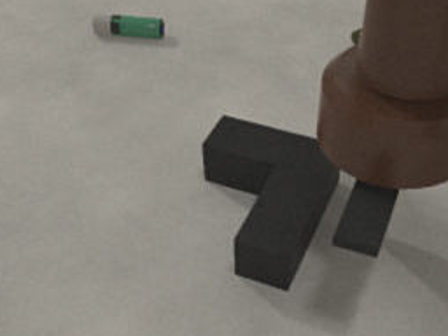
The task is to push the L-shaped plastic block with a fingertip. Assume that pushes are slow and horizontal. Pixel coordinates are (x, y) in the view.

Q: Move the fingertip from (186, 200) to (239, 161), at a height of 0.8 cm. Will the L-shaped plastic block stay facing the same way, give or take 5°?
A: No.
